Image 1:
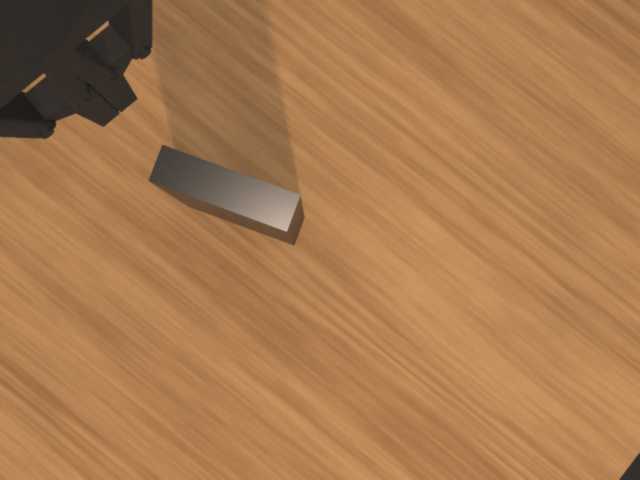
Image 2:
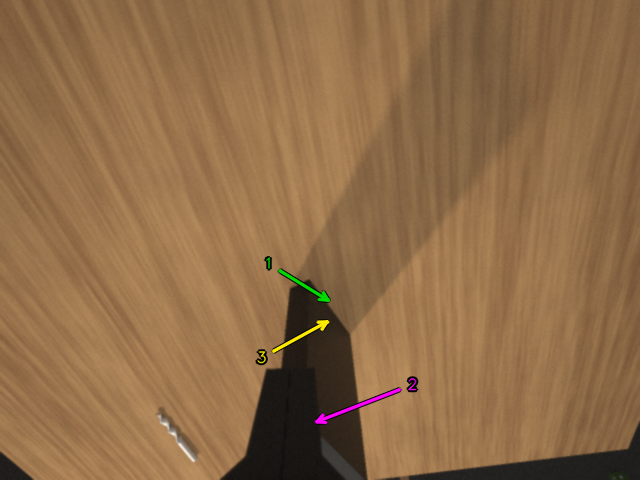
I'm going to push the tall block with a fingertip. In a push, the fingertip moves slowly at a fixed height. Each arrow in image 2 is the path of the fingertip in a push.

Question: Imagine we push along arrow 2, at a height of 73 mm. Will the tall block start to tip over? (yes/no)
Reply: yes
